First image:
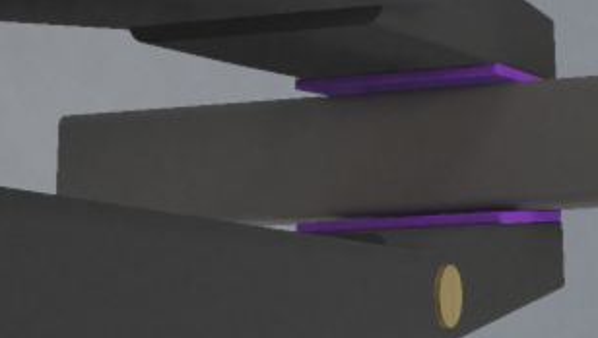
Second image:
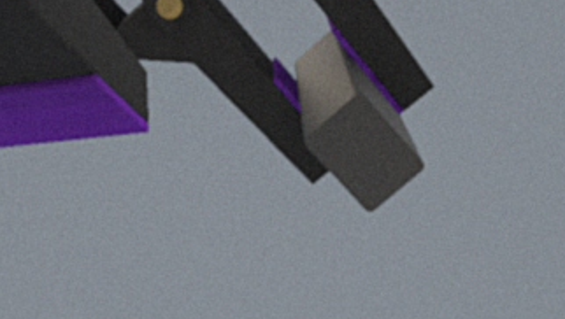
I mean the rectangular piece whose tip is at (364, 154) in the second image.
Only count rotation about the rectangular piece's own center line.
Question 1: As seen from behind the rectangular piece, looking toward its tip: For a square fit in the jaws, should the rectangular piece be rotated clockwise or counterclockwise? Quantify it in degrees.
2 degrees counterclockwise
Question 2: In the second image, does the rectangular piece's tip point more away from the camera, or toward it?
Toward
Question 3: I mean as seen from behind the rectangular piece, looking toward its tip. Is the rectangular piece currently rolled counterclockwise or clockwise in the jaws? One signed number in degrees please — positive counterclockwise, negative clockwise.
-2
